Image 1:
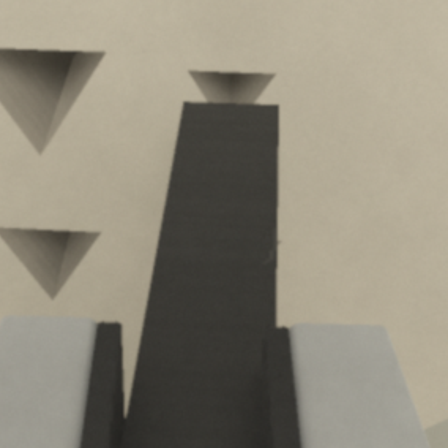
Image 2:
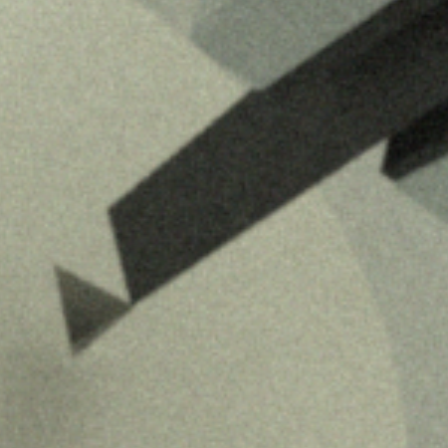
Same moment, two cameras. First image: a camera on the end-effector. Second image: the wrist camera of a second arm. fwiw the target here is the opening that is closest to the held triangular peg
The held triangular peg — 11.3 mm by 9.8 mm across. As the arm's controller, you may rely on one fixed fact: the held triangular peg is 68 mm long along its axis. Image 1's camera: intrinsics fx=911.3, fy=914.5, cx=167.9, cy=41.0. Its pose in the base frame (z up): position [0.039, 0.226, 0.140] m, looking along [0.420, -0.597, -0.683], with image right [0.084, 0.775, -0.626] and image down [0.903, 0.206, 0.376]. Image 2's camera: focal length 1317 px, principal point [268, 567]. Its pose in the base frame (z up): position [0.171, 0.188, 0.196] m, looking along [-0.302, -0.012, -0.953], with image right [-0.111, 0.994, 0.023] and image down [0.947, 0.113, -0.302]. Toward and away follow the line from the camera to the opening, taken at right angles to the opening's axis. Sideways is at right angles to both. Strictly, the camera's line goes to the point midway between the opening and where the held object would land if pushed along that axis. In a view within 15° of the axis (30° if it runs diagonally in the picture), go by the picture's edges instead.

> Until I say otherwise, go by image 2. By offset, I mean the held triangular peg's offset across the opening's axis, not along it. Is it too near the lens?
No
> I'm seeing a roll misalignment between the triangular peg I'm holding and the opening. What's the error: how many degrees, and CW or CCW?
1.8° CCW
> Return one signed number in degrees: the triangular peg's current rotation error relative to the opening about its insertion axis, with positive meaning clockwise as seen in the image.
-1.8
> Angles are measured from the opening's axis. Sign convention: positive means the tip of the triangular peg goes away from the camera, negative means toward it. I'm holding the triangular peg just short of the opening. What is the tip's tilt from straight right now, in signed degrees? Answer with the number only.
1.5
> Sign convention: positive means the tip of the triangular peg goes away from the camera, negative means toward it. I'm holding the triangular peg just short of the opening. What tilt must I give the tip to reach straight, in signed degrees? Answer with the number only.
-1.5
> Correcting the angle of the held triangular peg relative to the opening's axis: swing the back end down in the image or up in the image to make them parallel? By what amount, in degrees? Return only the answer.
down, 1.7 deg
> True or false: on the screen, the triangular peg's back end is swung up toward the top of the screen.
True
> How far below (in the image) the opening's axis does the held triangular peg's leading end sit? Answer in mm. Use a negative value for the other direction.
-1.7
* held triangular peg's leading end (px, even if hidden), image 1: [231, 123]
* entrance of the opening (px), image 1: [231, 94]
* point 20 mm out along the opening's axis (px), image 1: [228, 187]
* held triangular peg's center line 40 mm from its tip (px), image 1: [205, 397]
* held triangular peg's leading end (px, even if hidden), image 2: [141, 258]
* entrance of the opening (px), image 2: [87, 309]
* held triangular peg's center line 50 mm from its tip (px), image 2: [425, 53]
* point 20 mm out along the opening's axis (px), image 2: [174, 256]
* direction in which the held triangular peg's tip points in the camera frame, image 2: [-0.54, 0.14, 0.83]
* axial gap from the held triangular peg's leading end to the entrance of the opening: 11.4 mm
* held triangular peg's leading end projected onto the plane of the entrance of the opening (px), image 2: [94, 288]
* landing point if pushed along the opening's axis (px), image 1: [232, 74]
